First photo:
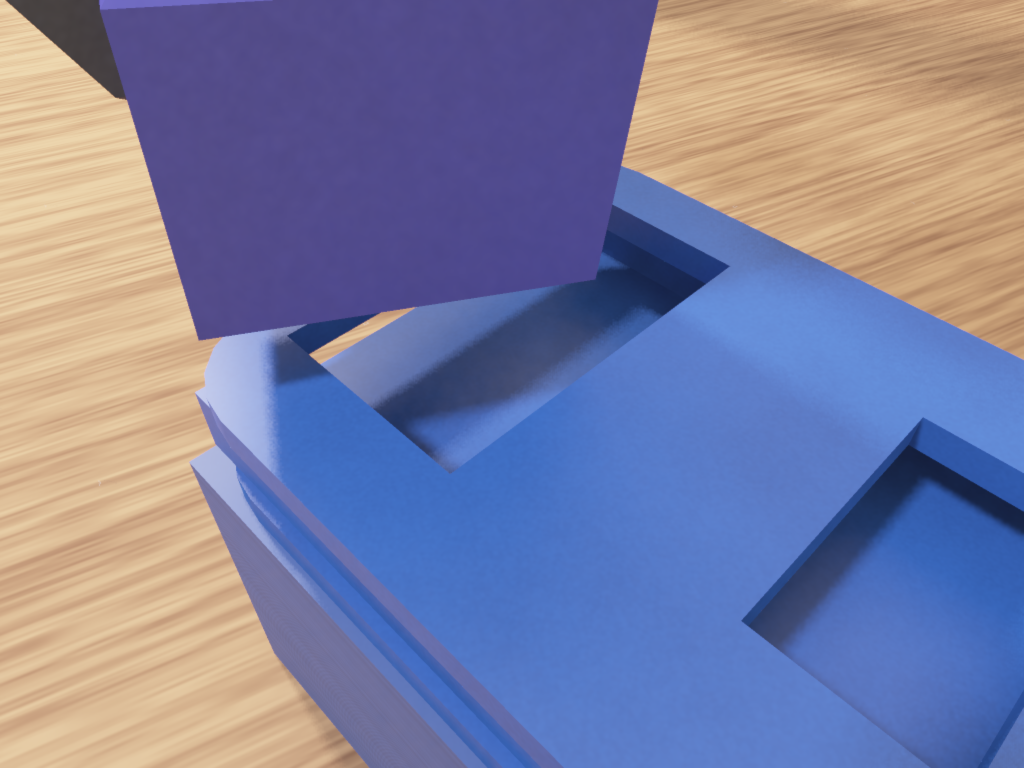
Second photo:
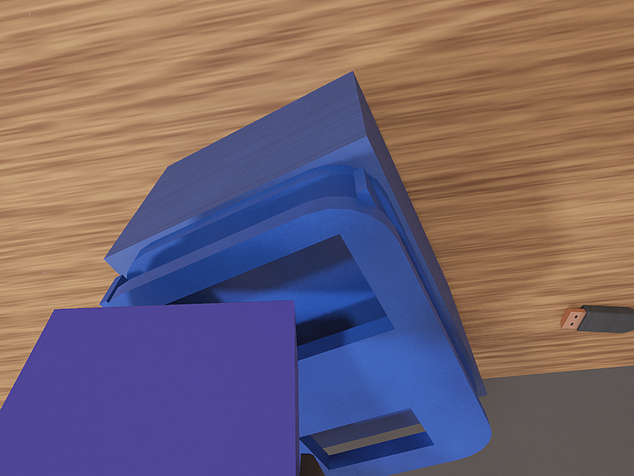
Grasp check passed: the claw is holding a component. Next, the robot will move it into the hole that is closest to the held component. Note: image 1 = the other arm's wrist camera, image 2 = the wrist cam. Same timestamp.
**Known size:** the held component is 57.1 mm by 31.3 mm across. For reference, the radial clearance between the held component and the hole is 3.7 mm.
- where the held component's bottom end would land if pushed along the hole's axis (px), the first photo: (394, 302)

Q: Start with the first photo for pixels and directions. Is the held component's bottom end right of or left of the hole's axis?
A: left
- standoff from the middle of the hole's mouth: 0.012 m
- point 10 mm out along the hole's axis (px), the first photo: (519, 249)
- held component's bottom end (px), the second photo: (189, 341)

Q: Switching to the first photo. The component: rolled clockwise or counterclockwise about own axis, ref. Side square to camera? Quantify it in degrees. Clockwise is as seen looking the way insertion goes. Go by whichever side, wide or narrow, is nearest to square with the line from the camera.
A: counterclockwise, 11°

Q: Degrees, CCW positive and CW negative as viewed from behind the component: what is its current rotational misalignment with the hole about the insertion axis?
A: -27°
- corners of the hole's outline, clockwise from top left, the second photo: (141, 314), (339, 233), (395, 329), (216, 387)
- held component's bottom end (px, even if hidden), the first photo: (386, 240)
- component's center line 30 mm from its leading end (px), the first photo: (380, 57)
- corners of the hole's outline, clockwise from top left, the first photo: (286, 335), (565, 179), (730, 266), (450, 474)

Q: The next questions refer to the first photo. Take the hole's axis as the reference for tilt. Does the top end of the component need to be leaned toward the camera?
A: No

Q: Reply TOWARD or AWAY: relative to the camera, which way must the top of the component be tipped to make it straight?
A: AWAY
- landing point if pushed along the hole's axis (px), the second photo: (200, 307)
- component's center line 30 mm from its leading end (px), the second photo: (163, 460)

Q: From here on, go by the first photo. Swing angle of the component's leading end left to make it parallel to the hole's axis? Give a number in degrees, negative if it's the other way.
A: -5

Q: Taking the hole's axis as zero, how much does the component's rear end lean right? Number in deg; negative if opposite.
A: 5
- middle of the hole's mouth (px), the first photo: (518, 299)
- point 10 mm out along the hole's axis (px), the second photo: (265, 348)
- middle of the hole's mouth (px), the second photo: (269, 321)
